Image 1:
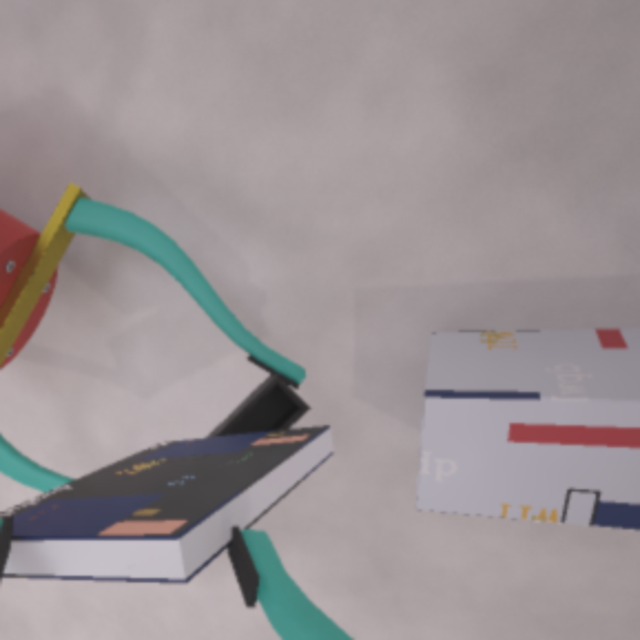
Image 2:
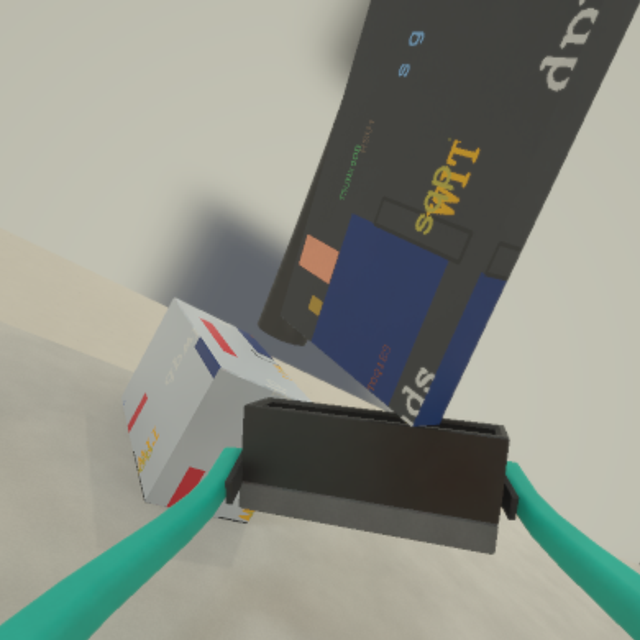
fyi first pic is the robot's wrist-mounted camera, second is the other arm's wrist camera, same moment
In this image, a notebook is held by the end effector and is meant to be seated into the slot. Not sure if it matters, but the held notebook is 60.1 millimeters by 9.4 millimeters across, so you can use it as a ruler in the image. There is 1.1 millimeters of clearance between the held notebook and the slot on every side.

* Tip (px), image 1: (241, 447)
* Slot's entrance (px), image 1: (225, 458)
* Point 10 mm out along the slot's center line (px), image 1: (225, 462)
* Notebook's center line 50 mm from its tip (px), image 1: (181, 482)
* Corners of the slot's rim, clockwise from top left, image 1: (154, 504), (277, 385), (301, 408), (175, 525)
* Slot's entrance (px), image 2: (373, 414)
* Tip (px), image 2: (349, 363)
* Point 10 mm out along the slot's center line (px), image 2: (377, 377)
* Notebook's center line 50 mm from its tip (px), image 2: (421, 165)
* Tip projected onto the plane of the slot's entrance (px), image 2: (345, 411)
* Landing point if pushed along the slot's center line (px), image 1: (240, 442)
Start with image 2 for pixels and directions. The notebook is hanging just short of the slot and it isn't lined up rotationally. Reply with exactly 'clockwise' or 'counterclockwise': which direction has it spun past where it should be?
clockwise
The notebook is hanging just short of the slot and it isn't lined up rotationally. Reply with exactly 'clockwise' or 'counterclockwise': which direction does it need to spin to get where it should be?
counterclockwise
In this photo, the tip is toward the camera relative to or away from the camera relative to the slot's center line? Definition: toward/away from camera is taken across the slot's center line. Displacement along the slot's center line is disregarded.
Away
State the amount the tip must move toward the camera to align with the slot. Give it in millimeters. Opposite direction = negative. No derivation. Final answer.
1.2
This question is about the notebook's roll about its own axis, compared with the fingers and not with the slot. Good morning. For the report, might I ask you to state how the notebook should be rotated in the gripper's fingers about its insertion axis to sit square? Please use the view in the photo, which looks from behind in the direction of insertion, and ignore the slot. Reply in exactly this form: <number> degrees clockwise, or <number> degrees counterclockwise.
15 degrees clockwise
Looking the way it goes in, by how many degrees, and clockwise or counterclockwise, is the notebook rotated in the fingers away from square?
It's rotated 15° counterclockwise away from square.
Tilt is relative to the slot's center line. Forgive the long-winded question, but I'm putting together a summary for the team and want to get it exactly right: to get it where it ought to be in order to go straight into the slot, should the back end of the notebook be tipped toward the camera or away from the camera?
Away
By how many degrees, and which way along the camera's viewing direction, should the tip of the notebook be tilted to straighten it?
16° toward the camera
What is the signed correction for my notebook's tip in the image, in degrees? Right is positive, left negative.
15°
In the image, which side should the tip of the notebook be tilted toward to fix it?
Right
